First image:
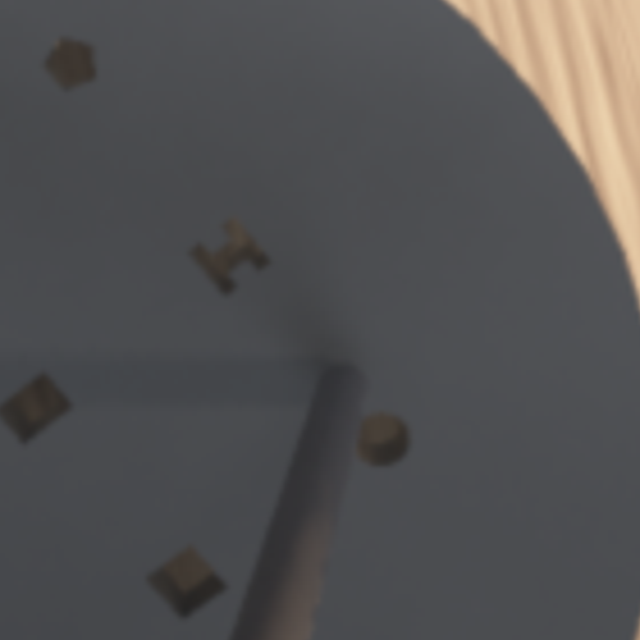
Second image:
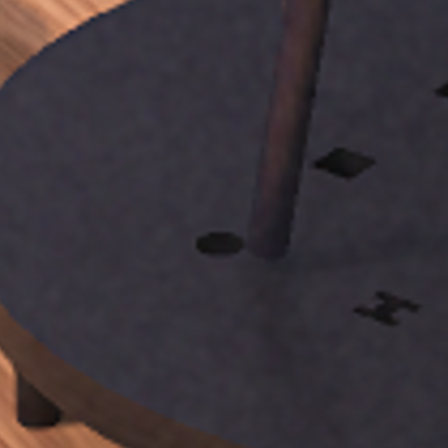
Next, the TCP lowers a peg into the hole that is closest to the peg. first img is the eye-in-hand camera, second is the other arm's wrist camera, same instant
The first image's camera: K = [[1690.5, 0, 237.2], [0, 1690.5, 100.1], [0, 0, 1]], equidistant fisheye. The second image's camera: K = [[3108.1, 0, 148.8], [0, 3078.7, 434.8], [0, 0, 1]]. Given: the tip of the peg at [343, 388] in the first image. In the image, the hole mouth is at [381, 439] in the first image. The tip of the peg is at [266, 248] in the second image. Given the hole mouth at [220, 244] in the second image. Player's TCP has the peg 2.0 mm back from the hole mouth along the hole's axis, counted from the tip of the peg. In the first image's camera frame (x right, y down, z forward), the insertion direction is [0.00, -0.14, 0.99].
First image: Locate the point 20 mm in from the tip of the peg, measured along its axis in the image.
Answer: [320, 468]
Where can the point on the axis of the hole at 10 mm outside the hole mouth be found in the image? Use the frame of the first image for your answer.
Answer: [391, 481]
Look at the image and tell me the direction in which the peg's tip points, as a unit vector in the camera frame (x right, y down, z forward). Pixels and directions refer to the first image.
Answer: [0.14, -0.13, 0.98]
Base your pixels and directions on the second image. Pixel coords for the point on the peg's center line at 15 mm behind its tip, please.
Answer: [288, 116]
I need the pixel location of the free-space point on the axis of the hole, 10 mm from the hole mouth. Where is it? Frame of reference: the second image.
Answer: [219, 158]
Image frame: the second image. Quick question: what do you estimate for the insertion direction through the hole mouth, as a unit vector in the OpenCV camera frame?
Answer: [0.02, 0.83, 0.56]
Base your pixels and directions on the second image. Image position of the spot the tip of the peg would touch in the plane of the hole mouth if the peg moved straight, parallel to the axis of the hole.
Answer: [266, 266]
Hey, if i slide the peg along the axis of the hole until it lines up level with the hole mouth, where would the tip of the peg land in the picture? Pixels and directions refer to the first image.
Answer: [341, 380]
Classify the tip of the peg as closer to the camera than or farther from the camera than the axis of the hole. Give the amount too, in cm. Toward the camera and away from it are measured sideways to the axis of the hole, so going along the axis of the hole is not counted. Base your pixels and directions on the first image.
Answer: 0.60 cm closer
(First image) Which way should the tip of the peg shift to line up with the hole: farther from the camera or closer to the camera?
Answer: farther
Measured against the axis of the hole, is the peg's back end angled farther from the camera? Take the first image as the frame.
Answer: no
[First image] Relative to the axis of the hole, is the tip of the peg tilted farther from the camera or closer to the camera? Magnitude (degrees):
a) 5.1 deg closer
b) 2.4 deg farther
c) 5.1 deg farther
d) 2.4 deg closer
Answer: b
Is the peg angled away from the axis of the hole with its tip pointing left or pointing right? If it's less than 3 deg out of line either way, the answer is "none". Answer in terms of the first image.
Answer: right
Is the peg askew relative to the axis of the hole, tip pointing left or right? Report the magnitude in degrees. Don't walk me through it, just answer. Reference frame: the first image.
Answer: 7.7 deg right
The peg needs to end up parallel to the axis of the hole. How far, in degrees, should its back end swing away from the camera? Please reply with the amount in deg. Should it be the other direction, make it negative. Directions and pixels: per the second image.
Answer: -1.4
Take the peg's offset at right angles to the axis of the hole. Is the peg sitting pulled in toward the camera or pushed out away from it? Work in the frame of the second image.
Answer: Pulled in toward the camera, 4.4 mm.
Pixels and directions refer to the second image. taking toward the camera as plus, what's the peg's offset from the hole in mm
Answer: +4.4 mm
